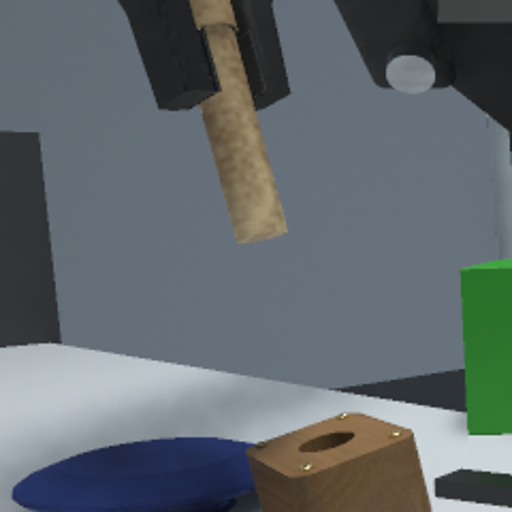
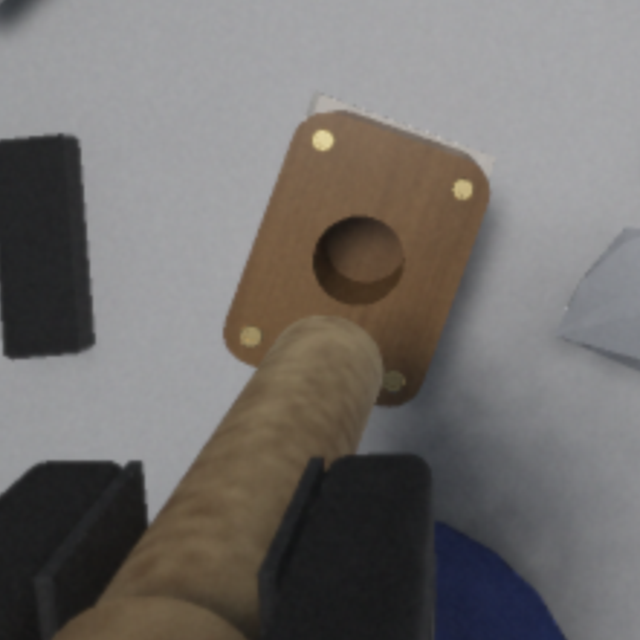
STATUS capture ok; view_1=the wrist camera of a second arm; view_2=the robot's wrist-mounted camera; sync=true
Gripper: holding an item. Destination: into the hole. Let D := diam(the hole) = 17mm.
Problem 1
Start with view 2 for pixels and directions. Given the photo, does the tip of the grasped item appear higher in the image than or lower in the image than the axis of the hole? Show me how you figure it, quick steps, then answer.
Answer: Tip at (325, 369), hole at (359, 260)
Gap along the axis ≈ 62.0 mm
Pushed straight in, it lands at (359, 281)
Its miss has a component of 20.8 px down in the image
Scale that way ≈ 5.31 px/mm
Offset = 20.8 / 5.31 = 3.9 mm
Final answer: lower
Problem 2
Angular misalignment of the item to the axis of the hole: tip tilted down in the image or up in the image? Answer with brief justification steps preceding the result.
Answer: Tip at (325, 369)
50 mm back along its center line: (191, 630)
If it were straight, that would be at (260, 539)
The difference has a component of 91.1 px down in the image
At about 12.56 px/mm, that's 91.1 / 12.56 = 7.3 mm
Its back end leans asin(7.3 / 50) = 8° that way, so its tip points up in the image
Final answer: up
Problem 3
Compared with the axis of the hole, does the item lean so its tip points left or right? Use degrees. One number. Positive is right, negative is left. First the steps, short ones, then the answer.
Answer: Tip at (325, 369)
50 mm back along its center line: (191, 630)
If it were straight, that would be at (260, 539)
The difference has a component of 72.8 px left
At about 13.26 px/mm, that's 72.8 / 13.26 = 5.5 mm
Its back end leans asin(5.5 / 50) = 6° that way, so its tip points right
Final answer: 6
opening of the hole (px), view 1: (326, 441)
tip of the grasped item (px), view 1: (262, 236)
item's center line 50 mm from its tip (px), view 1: (214, 62)
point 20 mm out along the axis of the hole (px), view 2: (350, 279)
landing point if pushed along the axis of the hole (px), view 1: (317, 441)
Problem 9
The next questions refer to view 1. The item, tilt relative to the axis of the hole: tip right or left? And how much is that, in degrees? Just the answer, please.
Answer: 0 degrees
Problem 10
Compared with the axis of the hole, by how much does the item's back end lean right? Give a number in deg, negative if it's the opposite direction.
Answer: 0
